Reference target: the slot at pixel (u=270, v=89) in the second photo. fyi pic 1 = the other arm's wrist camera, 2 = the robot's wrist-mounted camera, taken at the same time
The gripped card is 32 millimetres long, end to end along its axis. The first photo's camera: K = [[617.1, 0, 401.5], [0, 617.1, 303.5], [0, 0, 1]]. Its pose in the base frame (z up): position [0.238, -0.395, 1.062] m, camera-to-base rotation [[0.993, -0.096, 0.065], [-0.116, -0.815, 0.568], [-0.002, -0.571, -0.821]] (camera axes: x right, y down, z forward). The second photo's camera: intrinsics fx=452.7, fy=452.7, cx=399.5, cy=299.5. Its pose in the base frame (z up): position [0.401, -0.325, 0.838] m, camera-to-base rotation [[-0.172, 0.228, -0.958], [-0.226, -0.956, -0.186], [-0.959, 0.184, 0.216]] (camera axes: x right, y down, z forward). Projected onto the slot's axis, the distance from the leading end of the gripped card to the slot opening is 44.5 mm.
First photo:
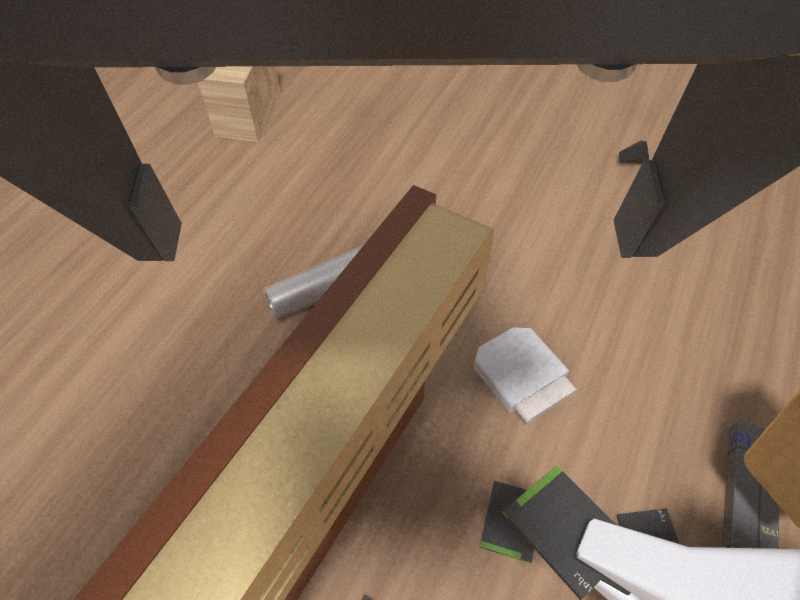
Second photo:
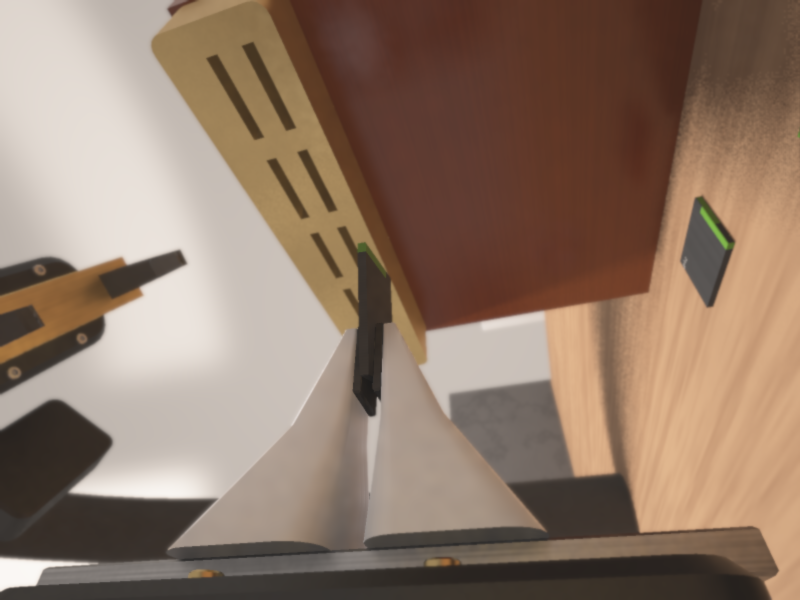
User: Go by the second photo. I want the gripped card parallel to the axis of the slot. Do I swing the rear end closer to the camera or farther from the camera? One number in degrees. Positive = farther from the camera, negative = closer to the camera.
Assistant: -20
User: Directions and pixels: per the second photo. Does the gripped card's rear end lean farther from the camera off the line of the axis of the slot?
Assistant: yes
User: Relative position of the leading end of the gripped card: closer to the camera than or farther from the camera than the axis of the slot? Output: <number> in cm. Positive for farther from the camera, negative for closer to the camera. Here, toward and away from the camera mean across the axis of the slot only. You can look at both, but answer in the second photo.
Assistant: 1.50
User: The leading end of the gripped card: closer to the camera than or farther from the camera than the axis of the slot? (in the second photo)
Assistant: farther
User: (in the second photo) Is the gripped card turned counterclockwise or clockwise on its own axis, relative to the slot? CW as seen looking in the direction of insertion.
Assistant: clockwise
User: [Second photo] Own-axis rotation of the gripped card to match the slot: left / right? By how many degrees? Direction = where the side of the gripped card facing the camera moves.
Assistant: left, 3°
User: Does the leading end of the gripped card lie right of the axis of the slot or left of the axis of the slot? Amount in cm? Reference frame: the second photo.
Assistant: right, 3.64 cm
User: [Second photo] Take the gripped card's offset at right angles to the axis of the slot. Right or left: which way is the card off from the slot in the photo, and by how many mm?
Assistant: Right, 36.4 mm
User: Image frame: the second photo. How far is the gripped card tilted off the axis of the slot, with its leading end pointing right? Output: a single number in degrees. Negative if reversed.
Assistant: -9
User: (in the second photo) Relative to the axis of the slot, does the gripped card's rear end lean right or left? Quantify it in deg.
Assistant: right, 9°
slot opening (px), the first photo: [458, 316]
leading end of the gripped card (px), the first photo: [530, 488]
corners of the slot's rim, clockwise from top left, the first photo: [476, 287], [475, 293], [439, 347], [440, 341]
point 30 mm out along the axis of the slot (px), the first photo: [541, 356]
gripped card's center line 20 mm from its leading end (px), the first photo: [577, 539]
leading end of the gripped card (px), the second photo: [375, 261]
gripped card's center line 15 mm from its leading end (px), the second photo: [377, 315]
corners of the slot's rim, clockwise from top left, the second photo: [241, 45], [253, 41], [296, 128], [286, 131]
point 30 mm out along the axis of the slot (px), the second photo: [248, 146]
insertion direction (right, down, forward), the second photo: [0.00, -0.76, 0.65]
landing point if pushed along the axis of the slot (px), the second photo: [380, 165]
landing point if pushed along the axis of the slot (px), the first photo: [408, 421]
